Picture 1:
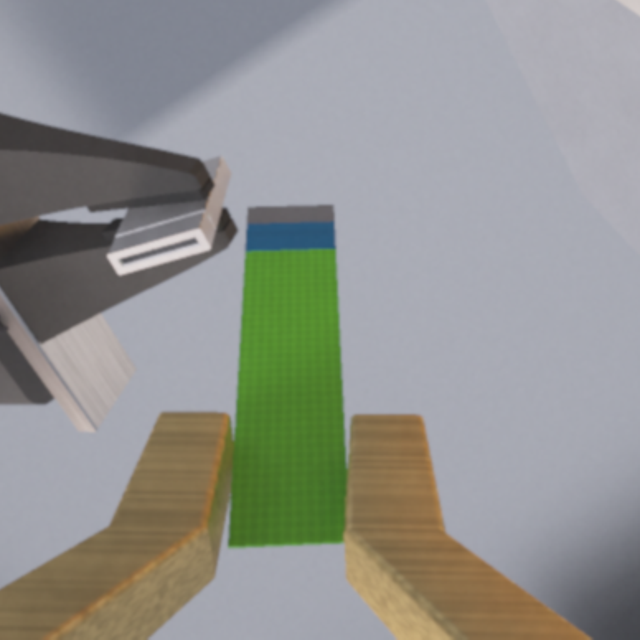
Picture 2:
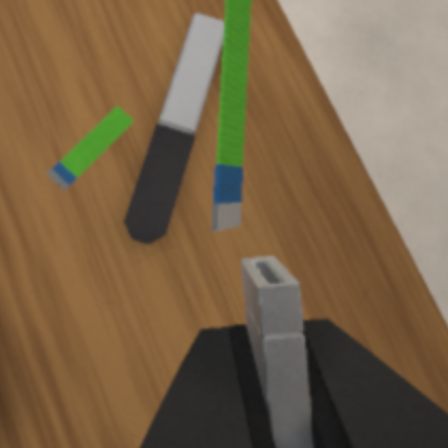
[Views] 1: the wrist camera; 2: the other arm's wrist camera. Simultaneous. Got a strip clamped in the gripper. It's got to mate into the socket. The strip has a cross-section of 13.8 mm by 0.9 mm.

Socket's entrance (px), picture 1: (158, 252)
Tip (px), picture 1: (290, 207)
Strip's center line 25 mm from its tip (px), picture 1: (290, 326)
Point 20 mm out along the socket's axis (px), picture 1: (130, 332)
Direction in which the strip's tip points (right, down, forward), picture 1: [-0.05, -0.61, 0.79]
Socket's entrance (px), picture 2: (266, 270)
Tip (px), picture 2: (226, 228)
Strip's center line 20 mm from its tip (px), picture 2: (233, 103)
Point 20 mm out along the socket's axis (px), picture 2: (251, 103)
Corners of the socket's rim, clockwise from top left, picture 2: (253, 259), (263, 259), (282, 282), (270, 283)
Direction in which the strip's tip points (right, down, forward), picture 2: [-0.06, 1.00, -0.07]
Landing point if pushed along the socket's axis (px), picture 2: (227, 240)
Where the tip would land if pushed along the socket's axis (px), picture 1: (292, 200)
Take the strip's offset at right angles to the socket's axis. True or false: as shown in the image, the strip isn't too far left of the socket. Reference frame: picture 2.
False
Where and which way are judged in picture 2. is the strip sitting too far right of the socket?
no
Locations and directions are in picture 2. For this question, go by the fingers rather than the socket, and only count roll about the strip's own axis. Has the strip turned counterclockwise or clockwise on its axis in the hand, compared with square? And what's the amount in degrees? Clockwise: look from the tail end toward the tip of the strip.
2 degrees clockwise
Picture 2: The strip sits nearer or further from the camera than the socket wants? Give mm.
Further, 25.0 mm.
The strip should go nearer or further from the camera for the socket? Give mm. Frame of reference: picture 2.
Nearer, 25.0 mm.
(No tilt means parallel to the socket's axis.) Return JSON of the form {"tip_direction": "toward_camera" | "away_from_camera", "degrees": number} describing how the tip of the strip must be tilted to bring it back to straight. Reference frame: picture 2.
{"tip_direction": "away_from_camera", "degrees": 3}
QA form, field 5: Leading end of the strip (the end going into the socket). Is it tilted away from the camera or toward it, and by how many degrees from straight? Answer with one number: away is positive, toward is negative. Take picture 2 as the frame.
-3°
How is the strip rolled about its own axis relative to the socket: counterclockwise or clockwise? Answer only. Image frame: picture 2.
Clockwise
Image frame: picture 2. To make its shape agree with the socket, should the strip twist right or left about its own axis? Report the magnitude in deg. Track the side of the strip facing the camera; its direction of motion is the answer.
21 degrees right
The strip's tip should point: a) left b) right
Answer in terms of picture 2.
b
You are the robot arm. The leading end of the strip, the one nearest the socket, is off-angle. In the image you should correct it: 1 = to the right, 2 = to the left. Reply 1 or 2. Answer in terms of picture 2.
1
